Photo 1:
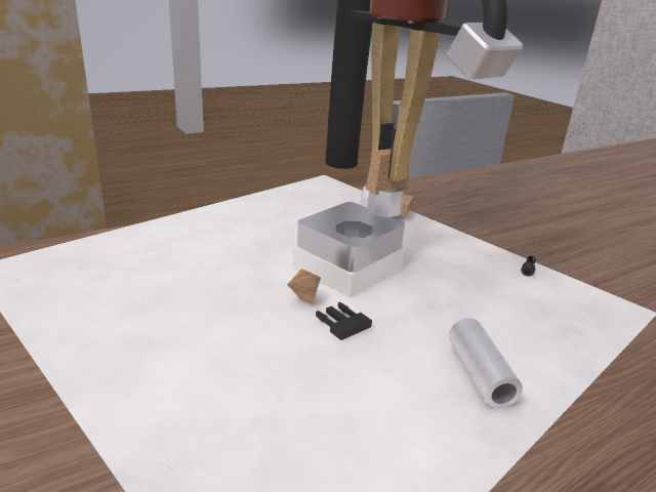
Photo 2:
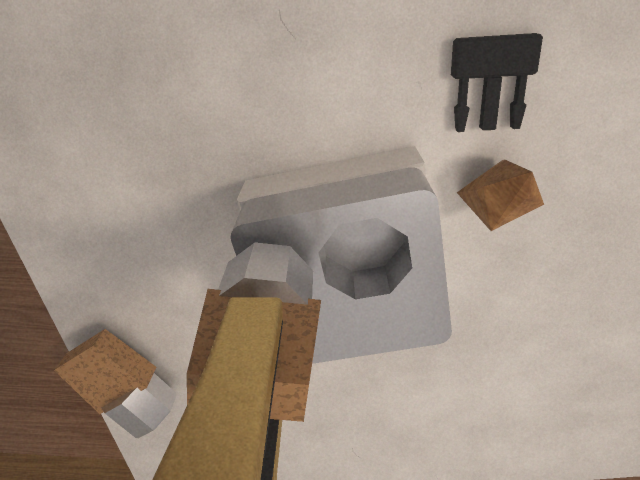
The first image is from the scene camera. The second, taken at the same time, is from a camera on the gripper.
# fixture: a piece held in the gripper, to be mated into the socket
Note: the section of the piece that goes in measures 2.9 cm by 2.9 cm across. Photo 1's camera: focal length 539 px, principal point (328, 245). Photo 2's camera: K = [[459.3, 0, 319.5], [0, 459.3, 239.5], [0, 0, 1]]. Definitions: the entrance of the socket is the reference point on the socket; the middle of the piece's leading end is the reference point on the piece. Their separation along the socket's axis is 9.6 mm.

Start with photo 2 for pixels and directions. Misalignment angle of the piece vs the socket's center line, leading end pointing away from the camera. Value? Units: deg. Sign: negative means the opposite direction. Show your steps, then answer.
If it were straight, the piece would be seen about 33° from end-on
It's seen about 33° from end-on
Its tail end leans 33 - 33 = 0°
So: 0
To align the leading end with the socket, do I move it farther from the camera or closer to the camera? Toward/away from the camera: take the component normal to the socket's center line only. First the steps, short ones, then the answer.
Photo 2: leading end at (270, 278), socket at (365, 260)
Photo 1: leading end at (384, 210), socket at (354, 229)
Let g be the gap along the axis, d the offset away from photo 2's camera, and s the offset to the right in photo 2
s ≈ -33.8 mm
In photo 2 it looks 1.7 mm out along the axis: 0.51 g + 0.84 d + 0.17 s = 1.7
In photo 1 it looks 18.6 mm out along the axis: 0.91 g + 0.33 d - 0.26 s = 18.6
Solving: g = 9.7 mm, d = 3.0 mm
So: closer
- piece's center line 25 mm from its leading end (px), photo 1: (387, 184)
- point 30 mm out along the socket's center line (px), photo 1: (357, 196)
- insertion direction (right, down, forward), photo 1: [-0.06, 0.89, 0.45]
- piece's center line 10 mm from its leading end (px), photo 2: (267, 295)
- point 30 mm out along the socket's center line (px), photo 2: (372, 310)
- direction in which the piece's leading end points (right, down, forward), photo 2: [0.01, -0.46, 0.89]
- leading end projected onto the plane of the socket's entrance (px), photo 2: (273, 264)
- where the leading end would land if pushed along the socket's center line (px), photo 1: (383, 220)
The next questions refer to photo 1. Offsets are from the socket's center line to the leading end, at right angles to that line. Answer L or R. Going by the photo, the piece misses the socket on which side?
R
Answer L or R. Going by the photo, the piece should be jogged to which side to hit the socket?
L
